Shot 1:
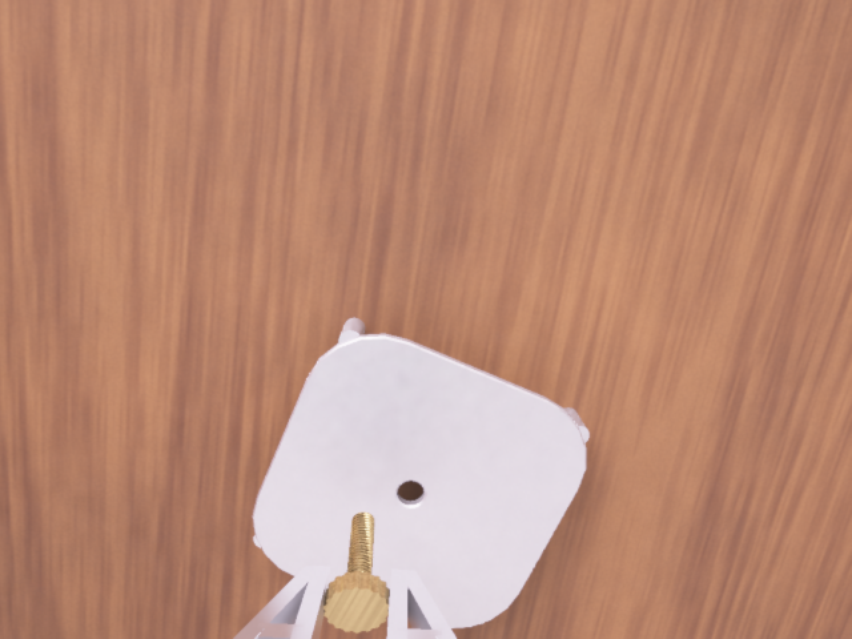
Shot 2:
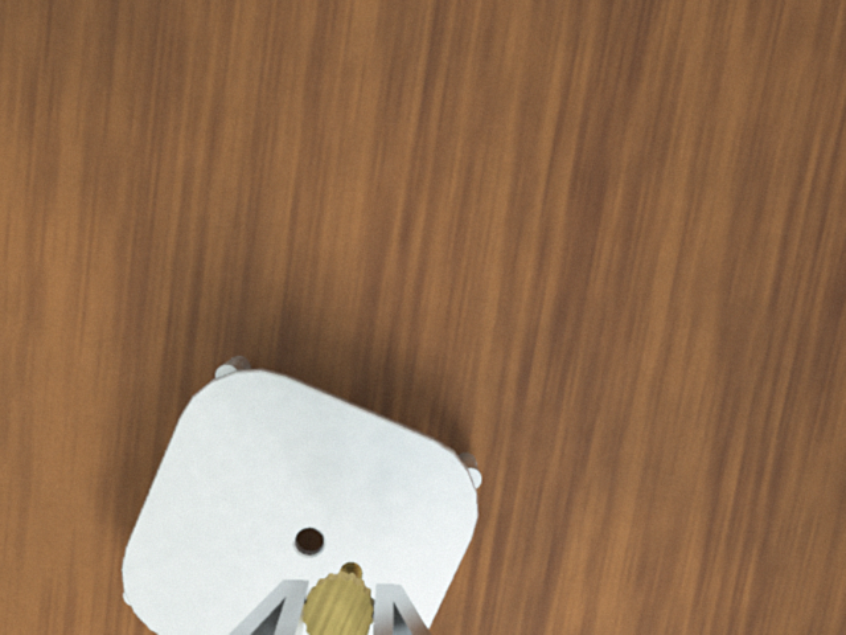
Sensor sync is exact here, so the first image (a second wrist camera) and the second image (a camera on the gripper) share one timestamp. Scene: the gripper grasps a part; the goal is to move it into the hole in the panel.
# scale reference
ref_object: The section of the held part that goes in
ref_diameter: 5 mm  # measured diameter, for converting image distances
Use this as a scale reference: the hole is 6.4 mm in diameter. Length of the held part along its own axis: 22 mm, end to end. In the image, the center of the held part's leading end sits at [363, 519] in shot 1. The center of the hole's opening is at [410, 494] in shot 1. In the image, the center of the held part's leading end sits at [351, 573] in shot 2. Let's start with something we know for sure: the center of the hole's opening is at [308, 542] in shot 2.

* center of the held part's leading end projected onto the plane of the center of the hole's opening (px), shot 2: [355, 546]
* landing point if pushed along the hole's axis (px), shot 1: [367, 491]
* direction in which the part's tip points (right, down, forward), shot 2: [-0.01, 0.08, 1.00]
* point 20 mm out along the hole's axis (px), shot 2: [293, 592]

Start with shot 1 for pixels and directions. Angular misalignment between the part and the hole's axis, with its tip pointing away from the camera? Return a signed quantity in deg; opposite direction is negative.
-12

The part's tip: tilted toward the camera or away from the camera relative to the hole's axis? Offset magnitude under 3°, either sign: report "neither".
toward
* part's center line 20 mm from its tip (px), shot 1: [357, 600]

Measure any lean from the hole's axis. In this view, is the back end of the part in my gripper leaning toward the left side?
No

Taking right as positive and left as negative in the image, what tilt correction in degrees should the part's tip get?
2°
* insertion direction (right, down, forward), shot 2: [-0.03, -0.13, 0.99]
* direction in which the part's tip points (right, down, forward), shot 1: [-0.05, -0.46, 0.89]
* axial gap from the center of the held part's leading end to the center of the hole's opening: 11.6 mm
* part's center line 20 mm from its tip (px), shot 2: [339, 609]

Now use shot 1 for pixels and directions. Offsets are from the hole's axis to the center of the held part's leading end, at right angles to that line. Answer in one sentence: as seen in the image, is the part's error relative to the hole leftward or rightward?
Its error is leftward.

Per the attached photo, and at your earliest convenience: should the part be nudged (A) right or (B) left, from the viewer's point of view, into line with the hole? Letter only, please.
A

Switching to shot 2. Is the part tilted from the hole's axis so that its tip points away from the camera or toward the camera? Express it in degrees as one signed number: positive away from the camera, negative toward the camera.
11
